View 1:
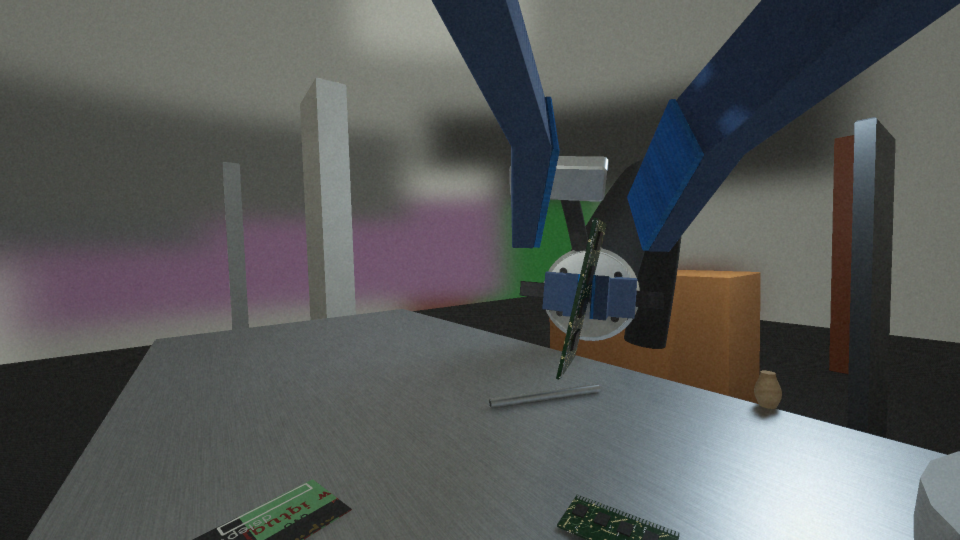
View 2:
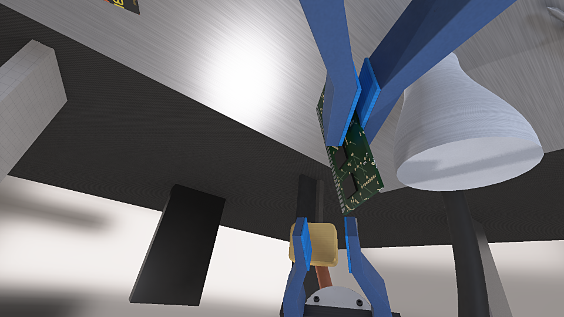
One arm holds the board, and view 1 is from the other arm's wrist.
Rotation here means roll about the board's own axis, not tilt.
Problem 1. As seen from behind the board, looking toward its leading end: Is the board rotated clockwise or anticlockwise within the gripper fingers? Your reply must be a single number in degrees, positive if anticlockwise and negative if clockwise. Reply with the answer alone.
9
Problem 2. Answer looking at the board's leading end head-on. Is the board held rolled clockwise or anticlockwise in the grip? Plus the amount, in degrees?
clockwise, 9 degrees
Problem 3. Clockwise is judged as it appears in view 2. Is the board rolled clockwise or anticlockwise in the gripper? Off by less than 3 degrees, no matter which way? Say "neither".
anticlockwise
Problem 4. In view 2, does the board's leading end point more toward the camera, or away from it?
away
